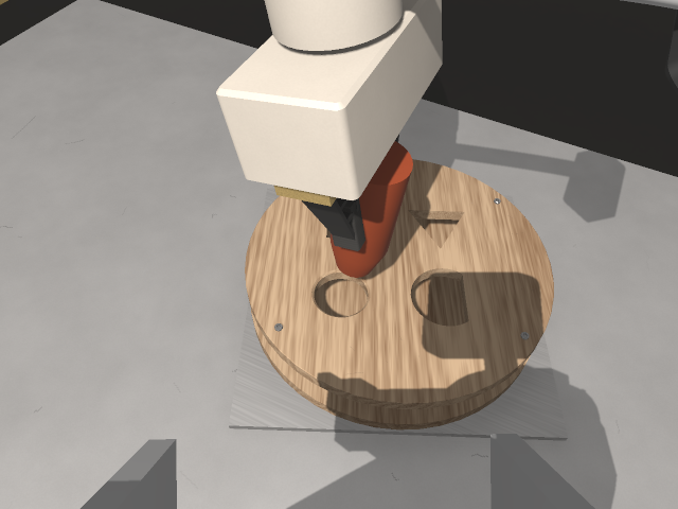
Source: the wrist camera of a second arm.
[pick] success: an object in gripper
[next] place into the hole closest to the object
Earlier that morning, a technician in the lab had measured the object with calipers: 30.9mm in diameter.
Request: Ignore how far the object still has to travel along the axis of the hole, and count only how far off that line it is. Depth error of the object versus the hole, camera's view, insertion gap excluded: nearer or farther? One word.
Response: farther

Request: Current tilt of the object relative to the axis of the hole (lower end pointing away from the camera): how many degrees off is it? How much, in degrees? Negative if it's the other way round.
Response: 2

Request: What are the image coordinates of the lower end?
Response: [354, 261]

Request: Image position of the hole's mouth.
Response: [341, 292]

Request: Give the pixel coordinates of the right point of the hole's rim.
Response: [368, 293]

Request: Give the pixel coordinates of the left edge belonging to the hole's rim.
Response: [314, 291]

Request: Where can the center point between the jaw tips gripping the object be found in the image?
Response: [366, 214]

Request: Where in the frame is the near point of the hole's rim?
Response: [339, 315]

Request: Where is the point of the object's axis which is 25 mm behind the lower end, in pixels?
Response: [361, 233]

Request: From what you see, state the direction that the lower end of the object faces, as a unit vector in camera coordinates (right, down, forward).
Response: [-0.11, 0.59, 0.80]

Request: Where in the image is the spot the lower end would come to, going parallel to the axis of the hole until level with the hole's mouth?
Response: [353, 285]

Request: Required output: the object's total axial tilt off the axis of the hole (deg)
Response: 6°
